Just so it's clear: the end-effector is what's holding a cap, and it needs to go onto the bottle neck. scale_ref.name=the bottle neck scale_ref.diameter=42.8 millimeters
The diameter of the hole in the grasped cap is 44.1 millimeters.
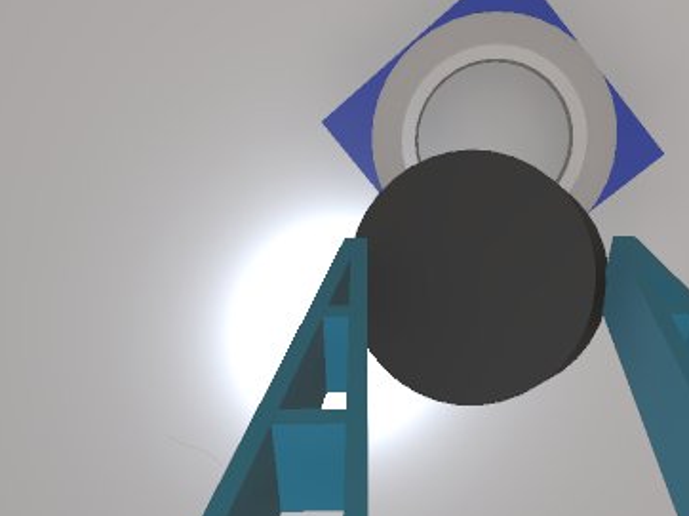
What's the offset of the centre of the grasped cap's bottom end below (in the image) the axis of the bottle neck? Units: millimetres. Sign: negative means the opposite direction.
30.2
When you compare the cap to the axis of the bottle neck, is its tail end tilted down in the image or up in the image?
up
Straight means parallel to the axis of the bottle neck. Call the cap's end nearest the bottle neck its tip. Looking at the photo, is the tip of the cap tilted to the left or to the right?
To the right.
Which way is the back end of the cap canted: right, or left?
It's canted left.
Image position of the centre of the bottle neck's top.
x=493, y=140
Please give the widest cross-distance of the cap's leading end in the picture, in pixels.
222 px
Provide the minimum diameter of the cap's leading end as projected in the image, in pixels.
217 px
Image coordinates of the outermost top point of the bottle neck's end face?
x=495, y=44
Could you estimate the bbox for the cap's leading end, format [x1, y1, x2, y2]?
[390, 169, 609, 391]
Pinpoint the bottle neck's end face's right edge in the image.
x=586, y=140
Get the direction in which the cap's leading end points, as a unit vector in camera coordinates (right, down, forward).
[0.36, 0.00, 0.93]
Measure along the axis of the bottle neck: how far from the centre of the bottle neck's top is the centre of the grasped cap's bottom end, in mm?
Can't tell exactly when looking along the axis: about 0 to 17 mm. A look from the side would help.
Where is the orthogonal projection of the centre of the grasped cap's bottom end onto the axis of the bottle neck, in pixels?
x=493, y=140
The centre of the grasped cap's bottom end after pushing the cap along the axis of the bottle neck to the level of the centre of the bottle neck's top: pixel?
x=493, y=273
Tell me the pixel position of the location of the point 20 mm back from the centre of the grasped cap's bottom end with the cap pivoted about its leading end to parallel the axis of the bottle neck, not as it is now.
x=495, y=298
